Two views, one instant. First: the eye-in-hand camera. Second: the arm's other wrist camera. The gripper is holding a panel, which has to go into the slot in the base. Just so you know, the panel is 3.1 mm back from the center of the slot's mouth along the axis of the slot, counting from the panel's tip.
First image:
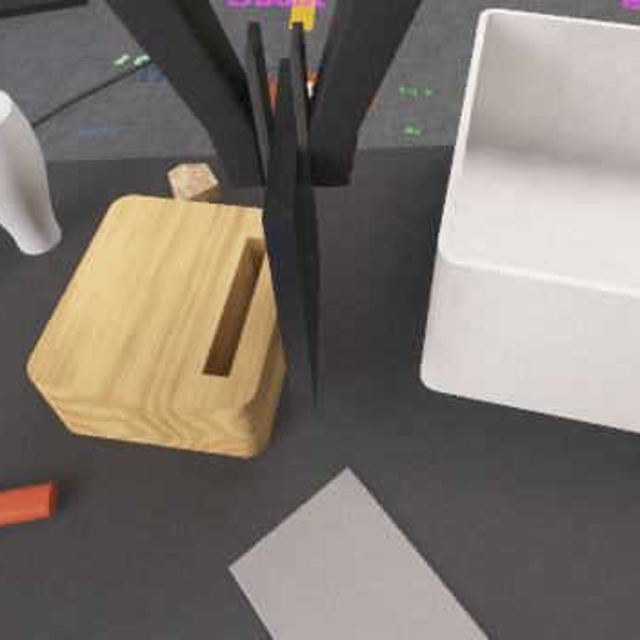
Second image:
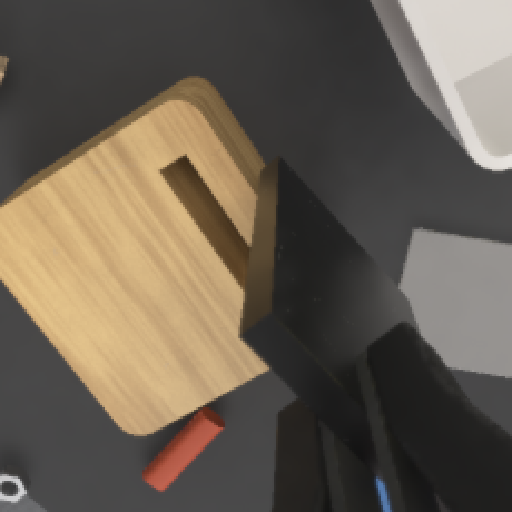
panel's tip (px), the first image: [308, 334]
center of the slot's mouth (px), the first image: [238, 301]
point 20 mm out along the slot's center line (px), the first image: [229, 261]
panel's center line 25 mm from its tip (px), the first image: [302, 283]
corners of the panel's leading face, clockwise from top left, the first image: [302, 267], [320, 267], [315, 413], [293, 414]
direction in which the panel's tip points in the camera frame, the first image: [-0.01, 0.68, 0.73]
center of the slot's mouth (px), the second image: [230, 246]
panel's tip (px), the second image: [336, 235]
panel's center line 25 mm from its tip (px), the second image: [343, 280]
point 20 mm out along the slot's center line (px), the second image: [223, 280]
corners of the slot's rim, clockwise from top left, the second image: [158, 170], [185, 153], [297, 317], [271, 331]
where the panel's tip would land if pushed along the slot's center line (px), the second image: [335, 231]
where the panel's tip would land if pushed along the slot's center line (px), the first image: [308, 340]
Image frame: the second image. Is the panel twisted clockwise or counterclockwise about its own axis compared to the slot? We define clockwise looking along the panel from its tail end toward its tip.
counterclockwise
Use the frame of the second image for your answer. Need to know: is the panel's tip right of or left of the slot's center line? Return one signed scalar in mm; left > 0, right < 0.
-25
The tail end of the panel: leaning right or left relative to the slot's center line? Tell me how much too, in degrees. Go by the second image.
0 degrees
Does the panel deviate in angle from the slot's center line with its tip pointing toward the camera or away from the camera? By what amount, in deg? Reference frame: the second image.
0 degrees
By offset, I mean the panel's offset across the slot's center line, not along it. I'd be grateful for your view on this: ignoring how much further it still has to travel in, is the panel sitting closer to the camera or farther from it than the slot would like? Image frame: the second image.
closer
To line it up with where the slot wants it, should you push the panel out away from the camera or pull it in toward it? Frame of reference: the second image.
Push out
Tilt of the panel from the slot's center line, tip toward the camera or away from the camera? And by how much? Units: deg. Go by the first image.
0 degrees
